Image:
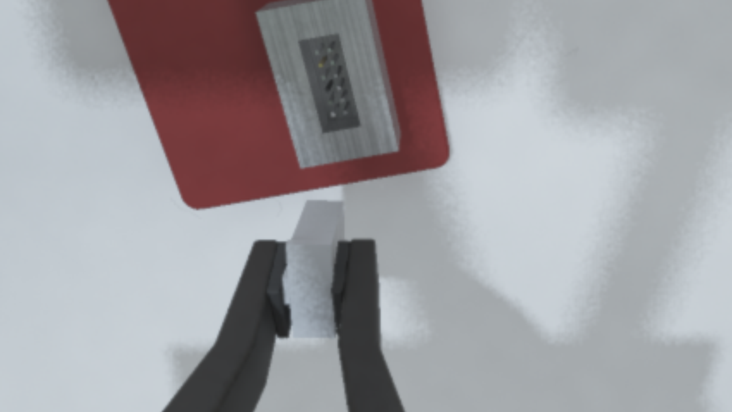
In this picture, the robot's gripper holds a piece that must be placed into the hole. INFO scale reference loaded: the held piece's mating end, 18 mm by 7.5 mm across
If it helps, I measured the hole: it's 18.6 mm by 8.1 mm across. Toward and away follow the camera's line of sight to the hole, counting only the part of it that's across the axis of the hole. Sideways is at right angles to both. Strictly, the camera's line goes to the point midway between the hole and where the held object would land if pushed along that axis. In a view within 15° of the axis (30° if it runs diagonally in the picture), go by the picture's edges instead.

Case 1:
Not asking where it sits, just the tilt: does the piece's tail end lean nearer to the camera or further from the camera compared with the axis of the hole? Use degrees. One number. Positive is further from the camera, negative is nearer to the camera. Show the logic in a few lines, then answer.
Leading end at (327, 239)
20 mm back along its center line: (314, 282)
If it were straight, that would be at (314, 282)
The difference has a component of 0.0 px nearer to the camera
At about 4.65 px/mm, that's 0.0 / 4.65 = 0.0 mm
Its tail end leans asin(0.0 / 20) = 0° that way
Answer: 0
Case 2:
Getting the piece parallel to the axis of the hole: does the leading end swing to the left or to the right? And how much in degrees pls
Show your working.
Leading end at (327, 239)
20 mm back along its center line: (314, 282)
If it were straight, that would be at (314, 282)
The difference has a component of 0.0 px to the right
At about 5.39 px/mm, that's 0.0 / 5.39 = 0.0 mm
Its tail end leans asin(0.0 / 20) = 0° that way
Answer: 0°
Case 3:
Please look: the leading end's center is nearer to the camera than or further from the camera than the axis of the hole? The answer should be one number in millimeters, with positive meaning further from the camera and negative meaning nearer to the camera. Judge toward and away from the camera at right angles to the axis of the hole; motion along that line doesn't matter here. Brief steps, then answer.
Leading end at (327, 239), hole at (330, 84)
Gap along the axis ≈ 5.3 mm
Pushed straight in, it lands at (330, 229)
Its miss has a component of 134.1 px further from the camera
Scale that way ≈ 4.53 px/mm
Offset = 134.1 / 4.53 = 29.6 mm
Answer: 29.6
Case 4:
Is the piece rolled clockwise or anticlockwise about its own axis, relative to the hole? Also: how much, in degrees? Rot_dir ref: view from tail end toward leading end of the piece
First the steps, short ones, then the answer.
Across its leading end, its midline runs from (309, 239) to (345, 240)
Matched to the hole, that would run from (310, 242) to (344, 236)
So it's rolled about 12° clockwise
Answer: Clockwise, 12°
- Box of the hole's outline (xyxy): [297, 33, 361, 133]
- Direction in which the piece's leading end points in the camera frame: [-0.05, -0.47, 0.88]
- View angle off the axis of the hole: 15°
